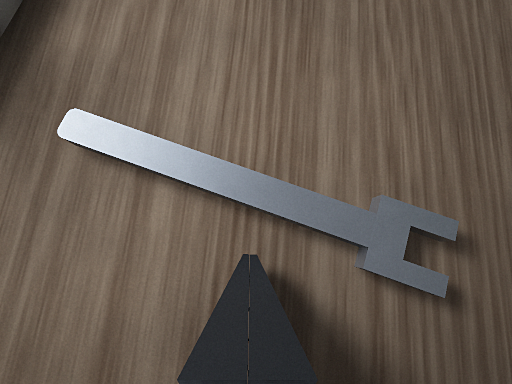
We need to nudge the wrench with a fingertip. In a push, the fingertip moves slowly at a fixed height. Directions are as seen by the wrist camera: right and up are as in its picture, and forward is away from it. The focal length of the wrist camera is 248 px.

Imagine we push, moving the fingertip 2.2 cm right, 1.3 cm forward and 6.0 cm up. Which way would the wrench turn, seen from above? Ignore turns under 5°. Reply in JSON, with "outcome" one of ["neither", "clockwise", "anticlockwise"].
{"outcome": "anticlockwise"}
